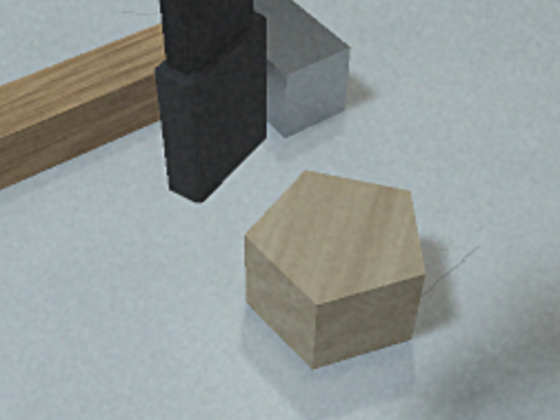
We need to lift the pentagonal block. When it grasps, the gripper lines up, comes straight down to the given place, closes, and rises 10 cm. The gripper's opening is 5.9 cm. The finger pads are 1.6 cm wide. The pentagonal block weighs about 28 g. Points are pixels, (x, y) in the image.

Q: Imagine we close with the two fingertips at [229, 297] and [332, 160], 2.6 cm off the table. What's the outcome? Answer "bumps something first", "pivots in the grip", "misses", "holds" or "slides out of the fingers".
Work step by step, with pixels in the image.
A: Way in: clear.
The fingers overlap it by 0.3 cm from their tips.
Width at the pads: 3.8 cm
Once gripped, the pads press on it about 20° from head-on.
Weight: about 28 g
Center of mass: [336, 268], 1.5 cm horizontally from the middle of where it's gripped
The pads can hold that.
Answer: holds
